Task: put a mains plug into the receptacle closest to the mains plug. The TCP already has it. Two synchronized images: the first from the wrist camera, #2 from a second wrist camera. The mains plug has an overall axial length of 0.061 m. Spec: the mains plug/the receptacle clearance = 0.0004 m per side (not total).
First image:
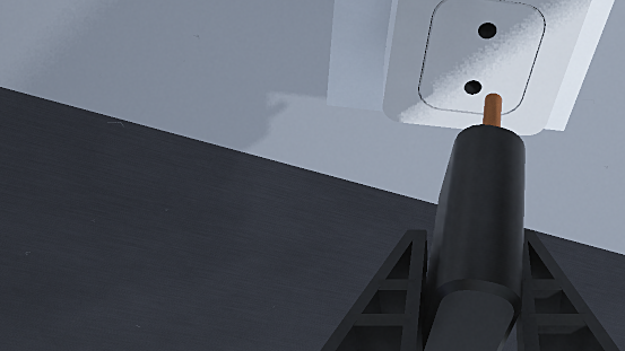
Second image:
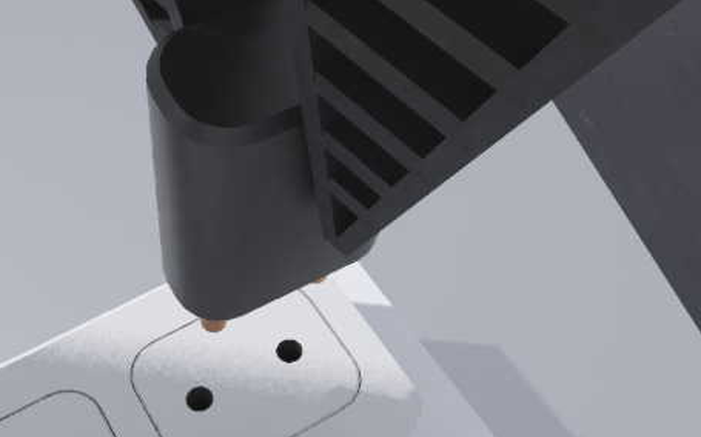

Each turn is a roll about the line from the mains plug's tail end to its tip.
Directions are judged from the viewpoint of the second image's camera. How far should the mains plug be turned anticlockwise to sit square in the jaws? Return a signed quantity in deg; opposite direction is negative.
12.5

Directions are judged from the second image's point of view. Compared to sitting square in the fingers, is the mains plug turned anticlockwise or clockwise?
Clockwise

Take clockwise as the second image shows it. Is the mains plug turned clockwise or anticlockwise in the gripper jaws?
Clockwise
